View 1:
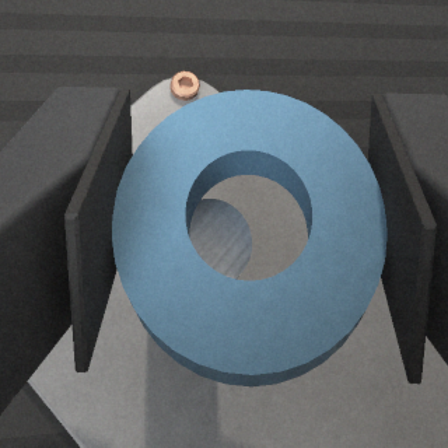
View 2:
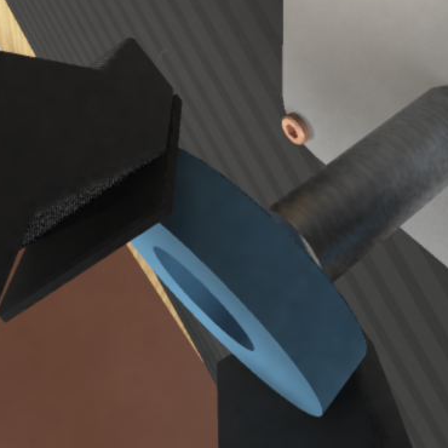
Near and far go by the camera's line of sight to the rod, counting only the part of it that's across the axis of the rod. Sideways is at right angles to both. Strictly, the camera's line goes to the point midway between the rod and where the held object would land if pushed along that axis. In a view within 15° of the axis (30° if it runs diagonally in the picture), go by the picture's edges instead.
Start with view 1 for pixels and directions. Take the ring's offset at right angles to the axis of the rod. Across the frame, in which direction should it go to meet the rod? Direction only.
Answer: left

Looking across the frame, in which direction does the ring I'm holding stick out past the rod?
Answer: To the right.

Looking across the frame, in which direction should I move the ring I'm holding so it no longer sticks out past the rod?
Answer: To the left.

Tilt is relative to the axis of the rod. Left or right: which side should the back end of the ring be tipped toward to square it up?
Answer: Right

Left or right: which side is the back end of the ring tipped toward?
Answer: Left
